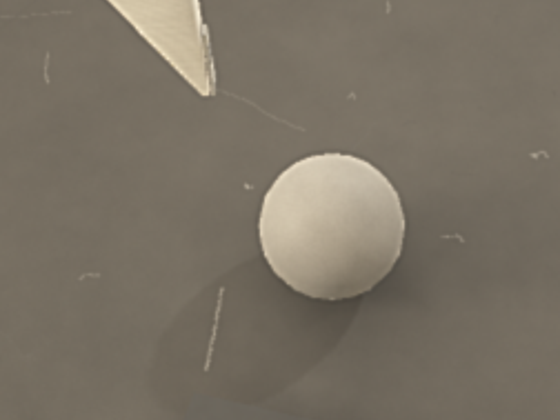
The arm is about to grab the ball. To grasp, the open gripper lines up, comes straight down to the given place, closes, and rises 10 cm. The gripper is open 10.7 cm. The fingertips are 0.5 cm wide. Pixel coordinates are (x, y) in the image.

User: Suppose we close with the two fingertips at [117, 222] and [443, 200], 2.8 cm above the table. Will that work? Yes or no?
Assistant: Yes
